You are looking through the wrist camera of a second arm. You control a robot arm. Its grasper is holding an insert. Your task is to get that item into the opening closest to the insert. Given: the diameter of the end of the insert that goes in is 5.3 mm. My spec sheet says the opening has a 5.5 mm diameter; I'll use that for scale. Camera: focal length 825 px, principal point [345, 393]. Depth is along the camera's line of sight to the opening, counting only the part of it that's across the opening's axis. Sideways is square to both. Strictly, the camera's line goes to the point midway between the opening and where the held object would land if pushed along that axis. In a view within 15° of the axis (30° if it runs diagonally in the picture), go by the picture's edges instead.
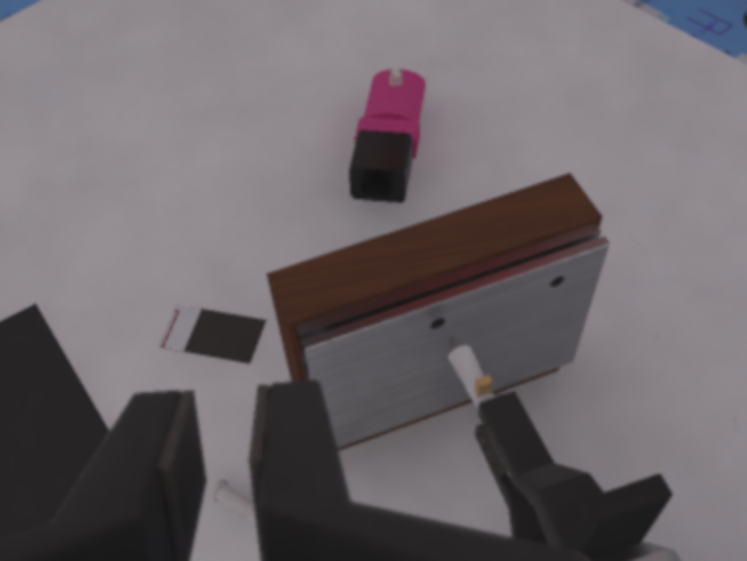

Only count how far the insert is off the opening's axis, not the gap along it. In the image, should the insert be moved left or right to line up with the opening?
Left
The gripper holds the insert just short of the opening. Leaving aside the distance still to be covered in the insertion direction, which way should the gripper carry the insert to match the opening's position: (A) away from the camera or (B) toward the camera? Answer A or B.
B
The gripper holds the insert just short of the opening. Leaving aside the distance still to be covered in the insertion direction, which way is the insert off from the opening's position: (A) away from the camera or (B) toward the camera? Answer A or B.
A
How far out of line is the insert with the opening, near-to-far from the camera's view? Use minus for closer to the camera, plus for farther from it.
+3.5 mm
